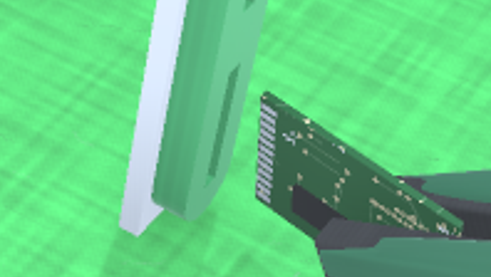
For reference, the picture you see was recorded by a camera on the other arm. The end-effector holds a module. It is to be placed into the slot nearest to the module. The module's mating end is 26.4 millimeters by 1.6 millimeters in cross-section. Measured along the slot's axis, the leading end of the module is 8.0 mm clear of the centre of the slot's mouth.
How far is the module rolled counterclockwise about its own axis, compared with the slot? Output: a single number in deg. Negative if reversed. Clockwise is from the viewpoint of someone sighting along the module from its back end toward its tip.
7
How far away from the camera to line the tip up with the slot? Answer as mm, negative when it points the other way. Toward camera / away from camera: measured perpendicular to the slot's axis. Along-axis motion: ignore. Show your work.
Tip at (260, 145), slot at (221, 127)
Gap along the axis ≈ 8.0 mm
Pushed straight in, it lands at (222, 126)
Its miss has a component of 0.3 px farther from the camera
Scale that way ≈ 1.56 px/mm
Offset = 0.3 / 1.56 = 0.2 mm
Final answer: -0.2
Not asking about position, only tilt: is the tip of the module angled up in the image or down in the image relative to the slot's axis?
up
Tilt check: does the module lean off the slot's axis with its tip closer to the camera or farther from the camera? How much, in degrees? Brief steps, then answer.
If it were straight, the module would be seen about 75° from end-on
It's seen about 61° from end-on
Its back end leans 75 - 61 = 14° closer to the camera, so its tip points farther from the camera
Final answer: 14° farther
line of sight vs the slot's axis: 73°
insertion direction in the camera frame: [-0.82, -0.47, 0.33]
